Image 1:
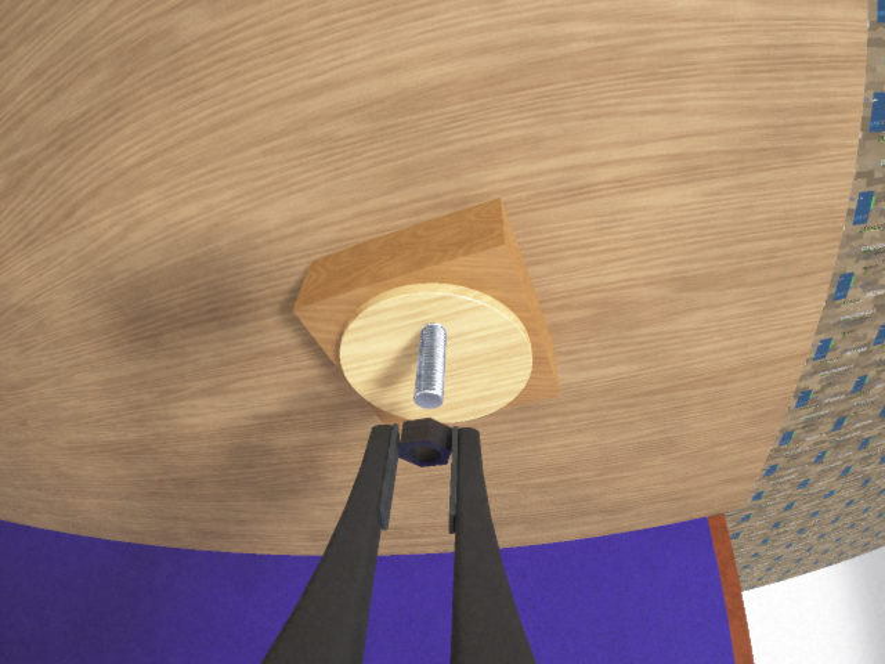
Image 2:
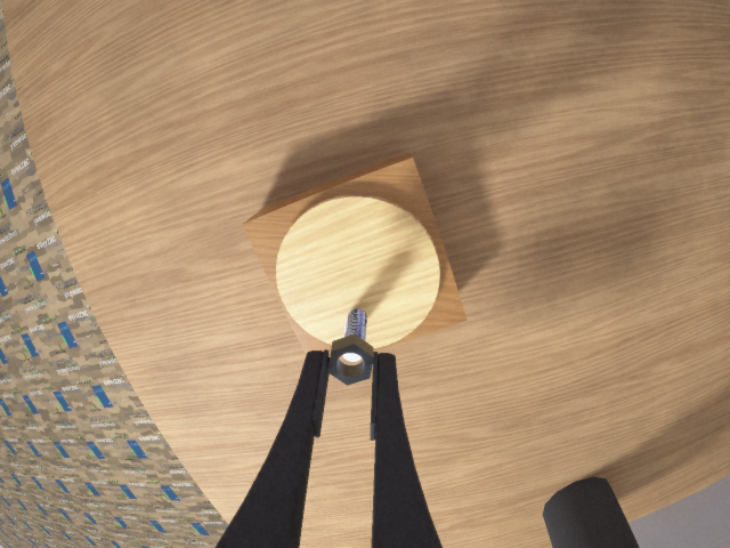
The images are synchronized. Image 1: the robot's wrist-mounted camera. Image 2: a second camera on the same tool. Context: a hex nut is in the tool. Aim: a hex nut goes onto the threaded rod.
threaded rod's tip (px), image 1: (428, 400)
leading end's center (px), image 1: (426, 431)
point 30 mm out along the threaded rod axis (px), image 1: (422, 481)
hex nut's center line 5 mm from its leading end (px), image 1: (425, 444)
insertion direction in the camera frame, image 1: [0.04, -0.70, 0.71]
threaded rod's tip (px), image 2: (352, 352)
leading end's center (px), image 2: (351, 354)
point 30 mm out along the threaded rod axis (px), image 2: (347, 397)
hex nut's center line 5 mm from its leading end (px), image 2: (350, 360)
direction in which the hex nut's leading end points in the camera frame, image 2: [0.00, -0.32, 0.95]
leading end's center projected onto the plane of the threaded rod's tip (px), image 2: (352, 342)
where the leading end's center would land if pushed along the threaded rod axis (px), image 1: (428, 409)

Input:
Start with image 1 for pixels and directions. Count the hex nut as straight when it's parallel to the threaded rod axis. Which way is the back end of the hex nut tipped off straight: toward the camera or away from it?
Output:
The back end is tipped away from the camera.

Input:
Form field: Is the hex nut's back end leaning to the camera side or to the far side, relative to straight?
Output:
The back end leans 3.1° to the far side.

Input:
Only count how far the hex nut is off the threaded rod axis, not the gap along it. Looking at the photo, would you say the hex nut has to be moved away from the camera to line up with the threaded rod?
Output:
No
